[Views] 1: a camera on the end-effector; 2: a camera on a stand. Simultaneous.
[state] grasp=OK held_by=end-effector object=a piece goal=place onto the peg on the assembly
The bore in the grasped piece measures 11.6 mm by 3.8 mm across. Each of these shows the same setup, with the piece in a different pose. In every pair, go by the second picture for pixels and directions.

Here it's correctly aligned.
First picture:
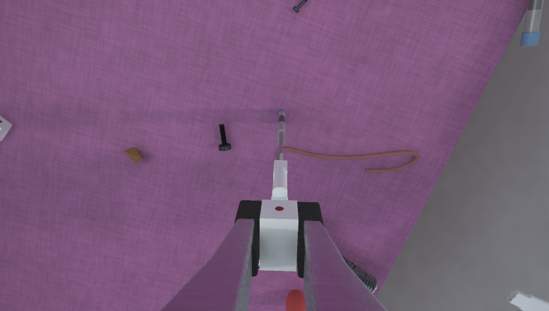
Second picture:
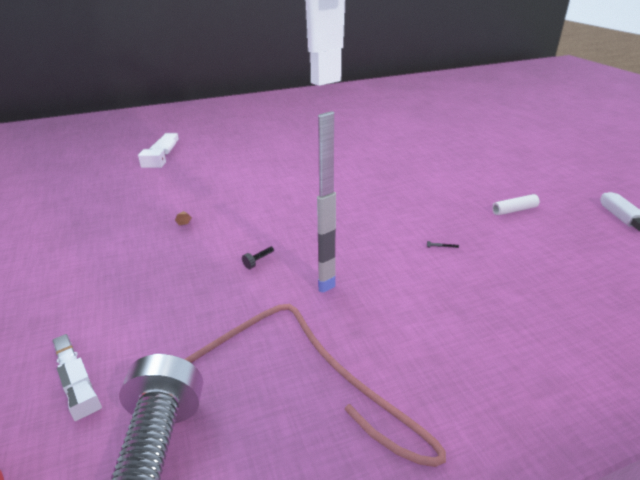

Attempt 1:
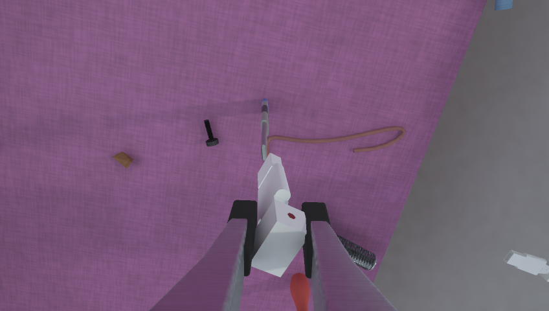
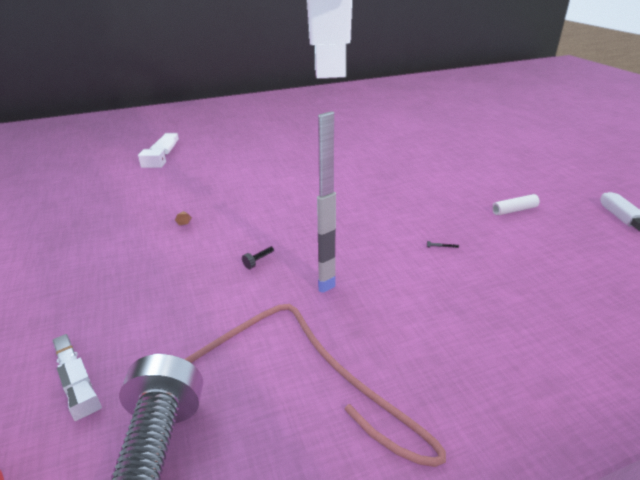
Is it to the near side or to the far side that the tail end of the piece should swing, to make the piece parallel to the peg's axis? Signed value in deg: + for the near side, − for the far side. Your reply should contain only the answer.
-4
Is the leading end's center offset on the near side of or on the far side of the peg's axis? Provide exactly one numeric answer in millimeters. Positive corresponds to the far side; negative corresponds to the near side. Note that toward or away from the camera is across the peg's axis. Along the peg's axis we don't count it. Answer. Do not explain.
-2
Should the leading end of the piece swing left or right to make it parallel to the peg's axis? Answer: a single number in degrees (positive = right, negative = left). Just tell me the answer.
-1
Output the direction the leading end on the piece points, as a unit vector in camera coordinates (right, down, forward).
[0.02, 0.79, 0.61]

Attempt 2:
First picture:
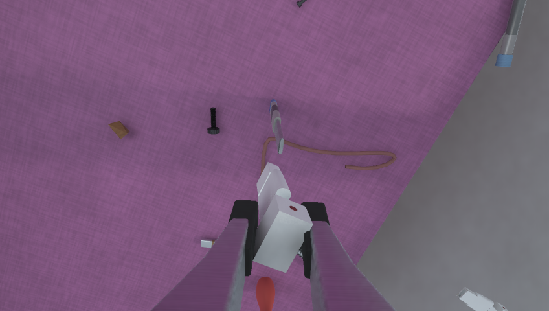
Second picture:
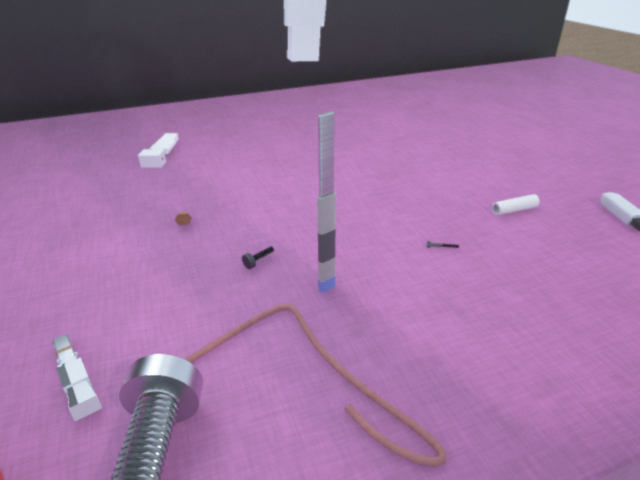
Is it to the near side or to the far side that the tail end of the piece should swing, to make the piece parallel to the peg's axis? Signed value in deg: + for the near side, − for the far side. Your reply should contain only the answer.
0
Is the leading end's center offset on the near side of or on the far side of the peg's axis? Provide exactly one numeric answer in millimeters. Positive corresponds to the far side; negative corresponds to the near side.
1
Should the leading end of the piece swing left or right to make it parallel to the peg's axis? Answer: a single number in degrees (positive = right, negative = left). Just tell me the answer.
4
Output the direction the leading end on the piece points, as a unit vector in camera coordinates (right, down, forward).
[-0.06, 0.83, 0.56]

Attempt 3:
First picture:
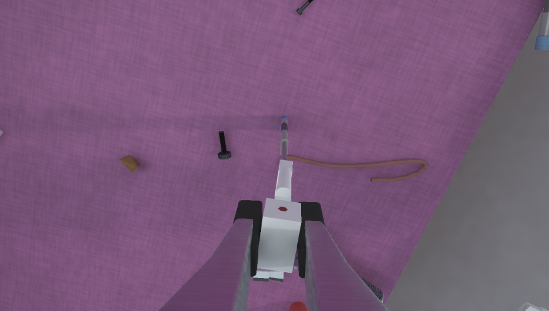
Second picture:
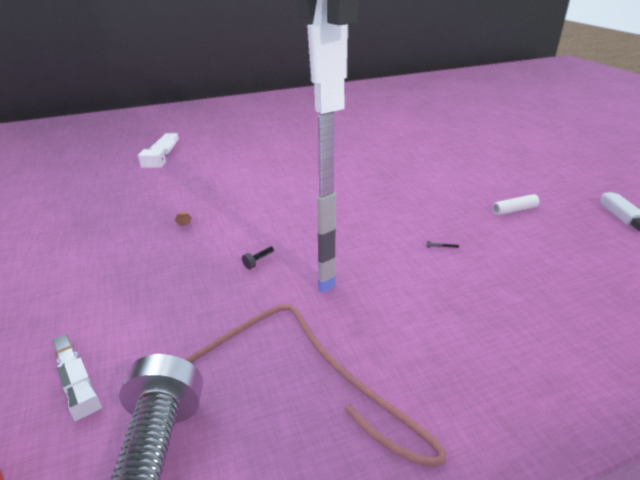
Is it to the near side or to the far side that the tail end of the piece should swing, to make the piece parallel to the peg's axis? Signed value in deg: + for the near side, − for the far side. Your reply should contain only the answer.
2
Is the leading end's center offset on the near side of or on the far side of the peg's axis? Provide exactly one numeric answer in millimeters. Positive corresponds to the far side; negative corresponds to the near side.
2
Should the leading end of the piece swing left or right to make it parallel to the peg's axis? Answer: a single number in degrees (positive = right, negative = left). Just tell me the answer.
-1
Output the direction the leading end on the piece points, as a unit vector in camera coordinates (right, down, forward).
[0.04, 0.84, 0.54]

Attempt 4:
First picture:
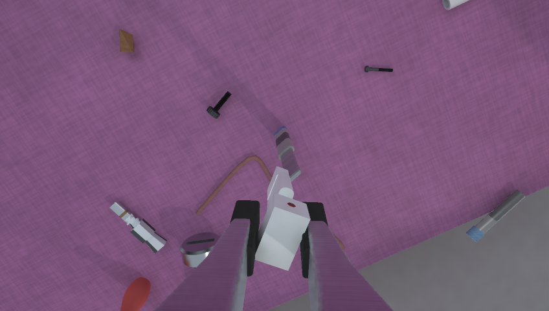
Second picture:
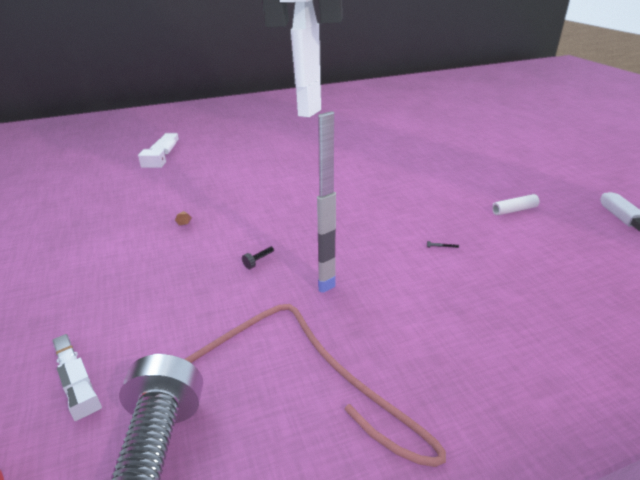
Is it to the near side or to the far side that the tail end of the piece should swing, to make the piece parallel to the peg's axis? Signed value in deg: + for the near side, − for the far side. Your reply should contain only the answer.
2
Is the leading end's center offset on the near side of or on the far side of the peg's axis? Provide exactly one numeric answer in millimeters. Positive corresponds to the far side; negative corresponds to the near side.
0
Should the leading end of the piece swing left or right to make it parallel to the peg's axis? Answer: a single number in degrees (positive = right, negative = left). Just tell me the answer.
-2
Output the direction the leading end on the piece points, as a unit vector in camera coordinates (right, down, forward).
[0.04, 0.85, 0.53]

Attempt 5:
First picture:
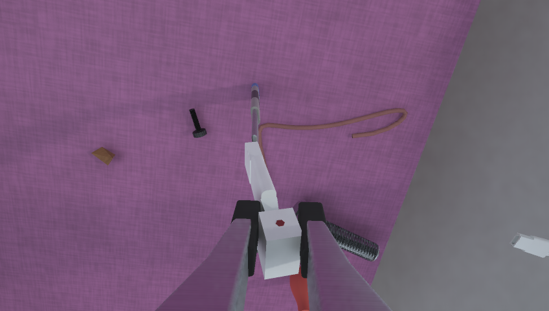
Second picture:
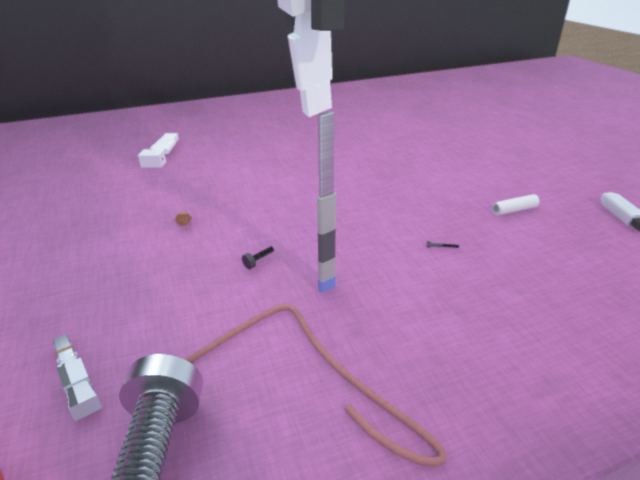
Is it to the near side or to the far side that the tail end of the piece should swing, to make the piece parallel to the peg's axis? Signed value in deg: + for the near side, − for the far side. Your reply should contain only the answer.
-15
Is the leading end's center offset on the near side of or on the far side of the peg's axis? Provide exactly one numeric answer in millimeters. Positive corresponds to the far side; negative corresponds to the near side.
0
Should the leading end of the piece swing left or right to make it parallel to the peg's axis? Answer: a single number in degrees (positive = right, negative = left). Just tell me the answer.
-4
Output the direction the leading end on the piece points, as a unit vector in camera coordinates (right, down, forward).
[0.08, 0.66, 0.75]
